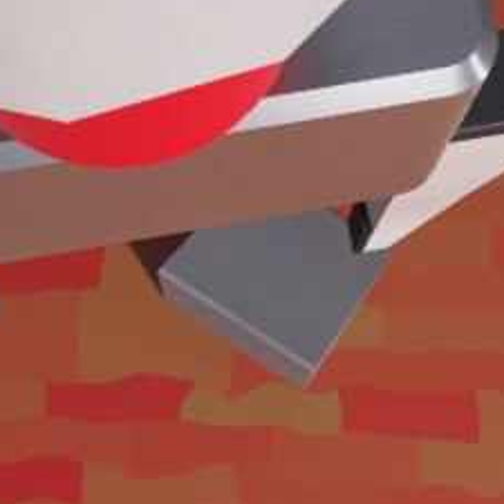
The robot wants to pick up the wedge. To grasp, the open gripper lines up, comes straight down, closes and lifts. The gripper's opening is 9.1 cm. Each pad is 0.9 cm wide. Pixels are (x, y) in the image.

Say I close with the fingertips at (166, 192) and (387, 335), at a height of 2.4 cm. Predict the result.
It's held firmly, and lifts cleanly.
